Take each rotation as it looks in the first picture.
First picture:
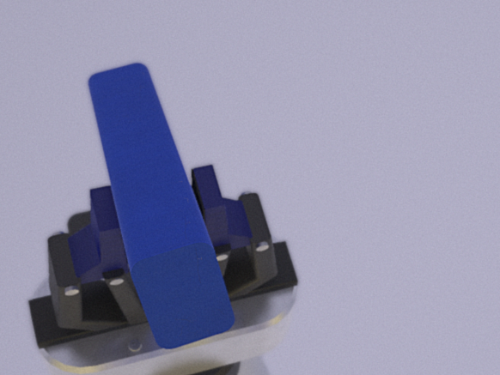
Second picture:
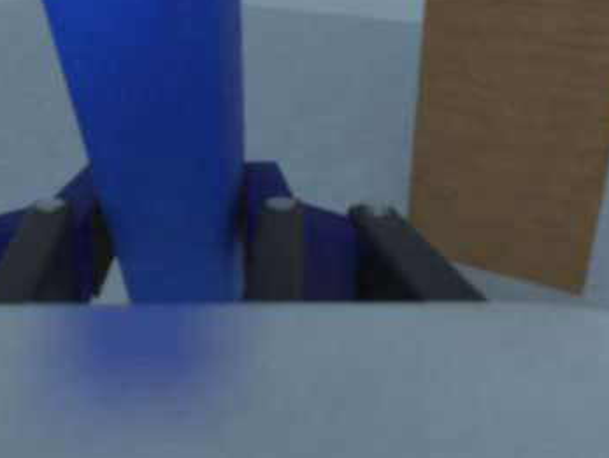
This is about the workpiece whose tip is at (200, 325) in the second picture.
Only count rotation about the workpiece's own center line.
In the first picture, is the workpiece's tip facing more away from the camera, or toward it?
Toward
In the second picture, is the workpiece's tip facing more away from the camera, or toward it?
Away
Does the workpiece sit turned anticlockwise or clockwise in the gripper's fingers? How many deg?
Anticlockwise, 6°
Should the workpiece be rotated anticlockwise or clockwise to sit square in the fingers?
Clockwise
